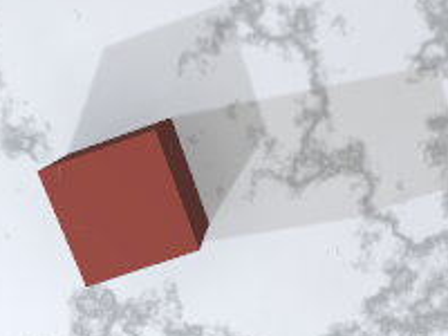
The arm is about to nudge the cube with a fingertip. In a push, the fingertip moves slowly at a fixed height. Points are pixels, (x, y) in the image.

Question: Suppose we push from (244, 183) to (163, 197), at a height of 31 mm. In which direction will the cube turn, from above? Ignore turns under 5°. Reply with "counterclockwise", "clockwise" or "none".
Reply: none
